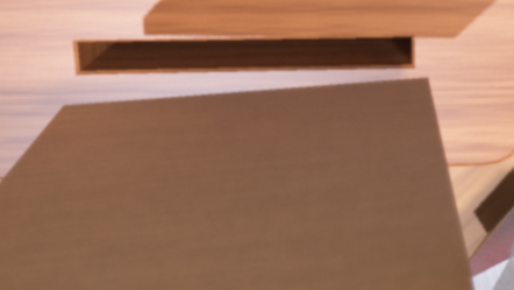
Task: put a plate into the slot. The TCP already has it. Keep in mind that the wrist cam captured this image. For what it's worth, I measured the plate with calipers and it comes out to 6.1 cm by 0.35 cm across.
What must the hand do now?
Swing the plate's back end 6° to the left, pivoting on its leading end. Shift the plate 5.1 mm to the left and 2.2 mm toward the top of the picture. Then guide it straight in.
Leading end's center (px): [254, 99]
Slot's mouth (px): [248, 54]
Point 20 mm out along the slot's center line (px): [221, 92]
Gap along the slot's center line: 18.4 mm
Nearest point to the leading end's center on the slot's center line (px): [223, 88]
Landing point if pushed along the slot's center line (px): [275, 64]
